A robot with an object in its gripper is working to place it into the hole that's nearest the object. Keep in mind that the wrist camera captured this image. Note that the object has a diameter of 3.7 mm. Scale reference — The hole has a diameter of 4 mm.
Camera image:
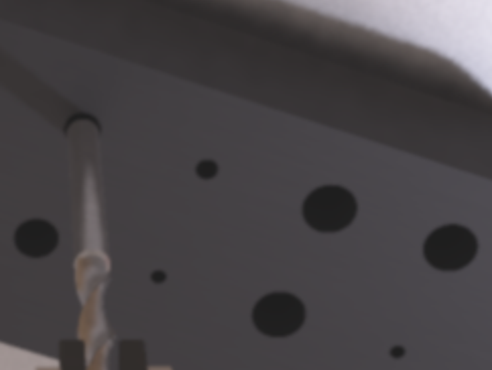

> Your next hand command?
It's lined up and straight, so slide it straight in.
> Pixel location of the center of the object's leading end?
x=82, y=131
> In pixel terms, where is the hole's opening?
x=82, y=129
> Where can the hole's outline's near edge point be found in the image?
x=81, y=114
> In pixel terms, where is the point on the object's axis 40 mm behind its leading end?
x=98, y=345
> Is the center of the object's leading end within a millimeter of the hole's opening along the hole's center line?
Yes
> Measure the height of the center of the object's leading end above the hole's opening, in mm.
1 mm
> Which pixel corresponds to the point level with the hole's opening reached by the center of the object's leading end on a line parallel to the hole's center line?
x=82, y=129
